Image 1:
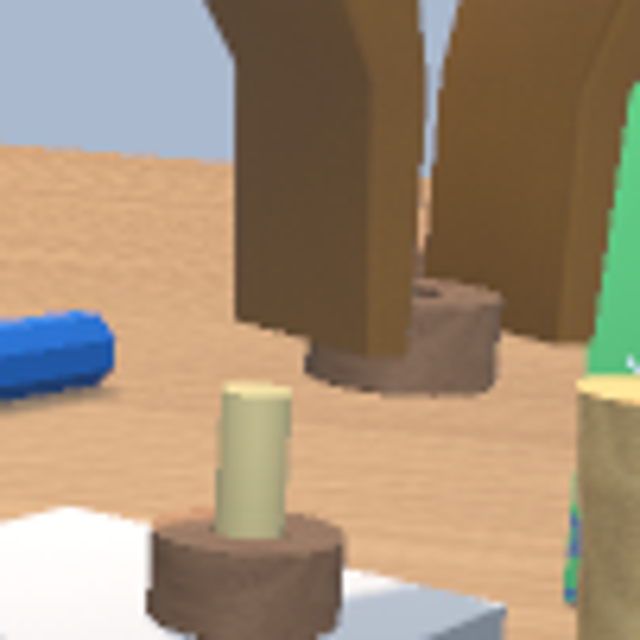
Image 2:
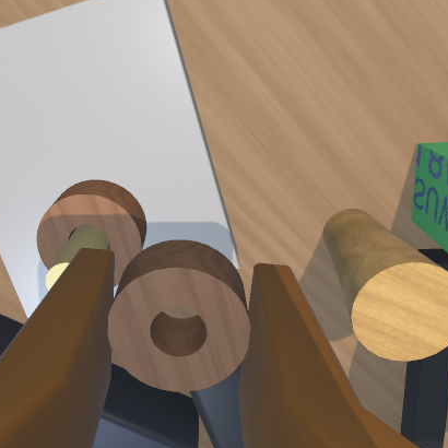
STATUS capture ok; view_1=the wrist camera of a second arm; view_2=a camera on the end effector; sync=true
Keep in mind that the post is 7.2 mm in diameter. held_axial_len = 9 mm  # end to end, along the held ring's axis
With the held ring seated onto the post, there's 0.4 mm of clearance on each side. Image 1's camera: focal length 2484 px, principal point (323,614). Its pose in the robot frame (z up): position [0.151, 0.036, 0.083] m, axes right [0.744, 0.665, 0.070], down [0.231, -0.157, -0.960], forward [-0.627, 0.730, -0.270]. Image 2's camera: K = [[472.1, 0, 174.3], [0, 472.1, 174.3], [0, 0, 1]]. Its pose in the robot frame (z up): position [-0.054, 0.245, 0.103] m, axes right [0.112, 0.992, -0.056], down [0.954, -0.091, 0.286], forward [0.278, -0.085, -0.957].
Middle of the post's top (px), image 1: (257,389)
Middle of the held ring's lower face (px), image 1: (399,379)
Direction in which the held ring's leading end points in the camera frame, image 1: [-0.07, 0.96, 0.27]
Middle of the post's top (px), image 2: (67,283)
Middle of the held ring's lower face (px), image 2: (181,296)
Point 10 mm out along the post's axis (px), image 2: (48,318)
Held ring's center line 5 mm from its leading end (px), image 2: (179,314)
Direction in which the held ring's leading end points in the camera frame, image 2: [0.06, -0.29, 0.96]
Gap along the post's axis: 0.1 mm
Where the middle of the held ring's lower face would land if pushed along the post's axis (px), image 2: (181,296)
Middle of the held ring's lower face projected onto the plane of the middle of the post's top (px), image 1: (399,380)
